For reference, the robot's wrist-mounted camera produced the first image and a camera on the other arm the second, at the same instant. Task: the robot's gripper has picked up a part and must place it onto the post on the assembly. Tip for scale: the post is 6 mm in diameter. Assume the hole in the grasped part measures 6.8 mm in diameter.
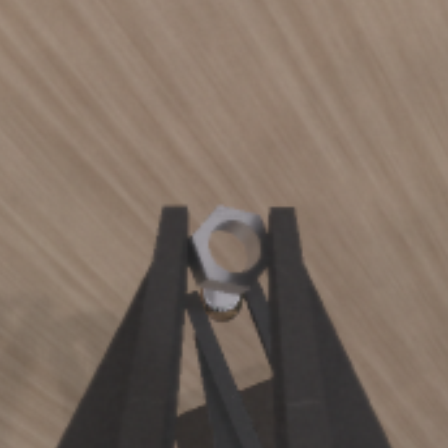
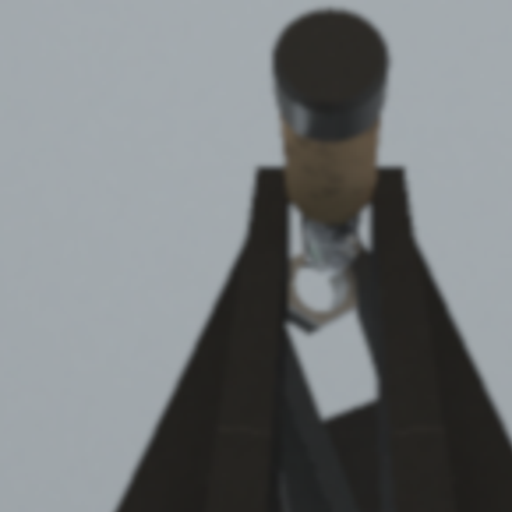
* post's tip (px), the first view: [221, 289]
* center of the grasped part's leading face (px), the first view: [222, 256]
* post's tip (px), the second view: [330, 244]
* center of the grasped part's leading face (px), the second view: [321, 285]
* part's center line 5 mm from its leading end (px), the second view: [308, 293]
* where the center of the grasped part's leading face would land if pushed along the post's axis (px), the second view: [319, 221]
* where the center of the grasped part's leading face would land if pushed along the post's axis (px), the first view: [222, 272]
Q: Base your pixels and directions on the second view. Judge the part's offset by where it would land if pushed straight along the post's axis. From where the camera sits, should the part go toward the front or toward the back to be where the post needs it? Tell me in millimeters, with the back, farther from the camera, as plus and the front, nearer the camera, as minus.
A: -2 mm
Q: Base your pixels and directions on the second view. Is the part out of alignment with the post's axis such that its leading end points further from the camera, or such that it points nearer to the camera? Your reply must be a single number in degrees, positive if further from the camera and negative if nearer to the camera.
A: -2
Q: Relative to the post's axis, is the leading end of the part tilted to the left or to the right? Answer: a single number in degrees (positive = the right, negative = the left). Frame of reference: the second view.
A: 20
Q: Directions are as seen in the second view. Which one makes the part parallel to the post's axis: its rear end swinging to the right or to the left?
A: right
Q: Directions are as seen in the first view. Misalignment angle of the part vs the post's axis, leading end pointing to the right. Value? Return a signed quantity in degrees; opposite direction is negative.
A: -18
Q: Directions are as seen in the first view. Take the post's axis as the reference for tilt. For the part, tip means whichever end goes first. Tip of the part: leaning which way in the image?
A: Left
